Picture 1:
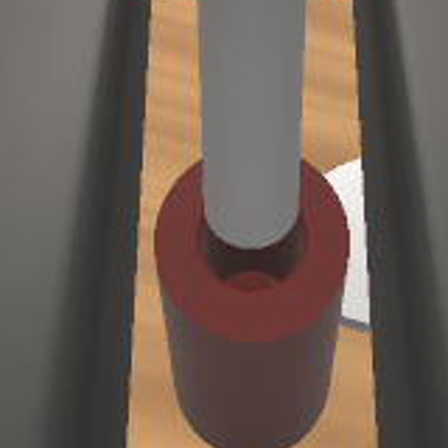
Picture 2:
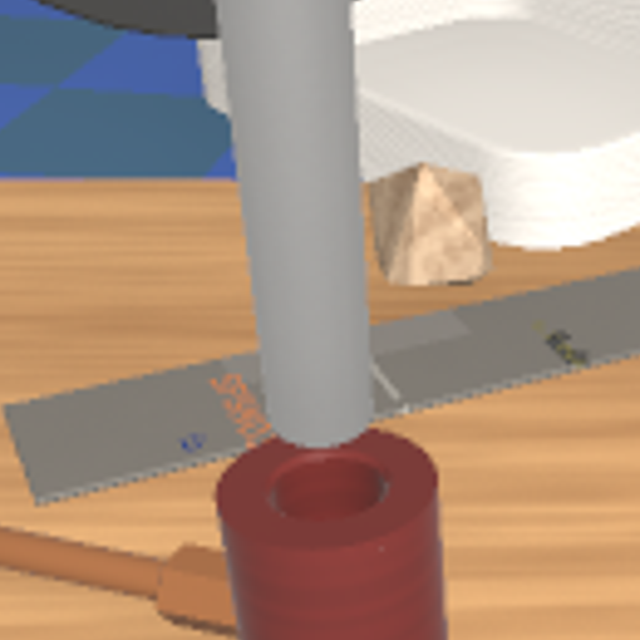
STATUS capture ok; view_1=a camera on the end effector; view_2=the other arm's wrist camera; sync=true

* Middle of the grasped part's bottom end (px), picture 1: [251, 205]
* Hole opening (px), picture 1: [252, 237]
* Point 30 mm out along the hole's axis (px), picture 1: [252, 103]
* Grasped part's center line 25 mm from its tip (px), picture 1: [251, 37]
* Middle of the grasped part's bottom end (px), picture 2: [320, 411]
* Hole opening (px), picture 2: [328, 483]
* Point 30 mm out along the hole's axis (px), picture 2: [294, 193]
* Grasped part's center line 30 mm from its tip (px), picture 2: [295, 131]
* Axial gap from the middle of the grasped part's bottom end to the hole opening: 8.2 mm
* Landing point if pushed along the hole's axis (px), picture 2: [329, 483]
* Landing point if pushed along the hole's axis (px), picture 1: [251, 237]
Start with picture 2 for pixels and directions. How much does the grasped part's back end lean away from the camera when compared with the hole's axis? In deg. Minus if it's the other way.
-11.3
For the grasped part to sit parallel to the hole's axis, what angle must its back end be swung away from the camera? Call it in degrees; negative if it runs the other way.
11.3
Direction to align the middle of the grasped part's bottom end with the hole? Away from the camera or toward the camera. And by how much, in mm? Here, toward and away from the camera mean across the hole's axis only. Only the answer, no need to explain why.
0.0 mm
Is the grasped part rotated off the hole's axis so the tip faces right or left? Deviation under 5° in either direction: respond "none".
none
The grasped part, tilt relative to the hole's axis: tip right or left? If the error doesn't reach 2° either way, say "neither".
neither
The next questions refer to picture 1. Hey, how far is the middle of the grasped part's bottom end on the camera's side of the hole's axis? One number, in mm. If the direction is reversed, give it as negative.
-0.1
